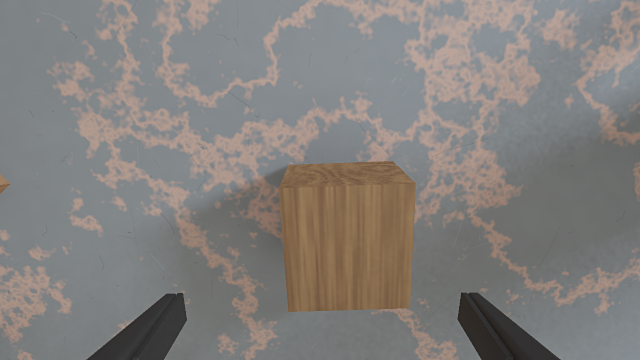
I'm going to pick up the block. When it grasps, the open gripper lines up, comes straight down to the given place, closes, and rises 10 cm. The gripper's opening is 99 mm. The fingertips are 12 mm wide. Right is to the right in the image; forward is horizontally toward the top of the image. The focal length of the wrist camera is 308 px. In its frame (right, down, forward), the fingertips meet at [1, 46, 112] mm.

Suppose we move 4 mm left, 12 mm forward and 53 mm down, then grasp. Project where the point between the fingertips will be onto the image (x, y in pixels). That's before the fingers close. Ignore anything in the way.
[313, 217]

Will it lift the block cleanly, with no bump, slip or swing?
Yes

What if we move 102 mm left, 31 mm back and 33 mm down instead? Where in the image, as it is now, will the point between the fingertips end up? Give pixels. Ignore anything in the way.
[114, 314]

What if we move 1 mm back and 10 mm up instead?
[322, 330]

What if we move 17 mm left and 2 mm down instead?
[275, 303]

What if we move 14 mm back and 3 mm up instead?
[321, 343]

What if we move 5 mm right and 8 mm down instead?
[335, 291]
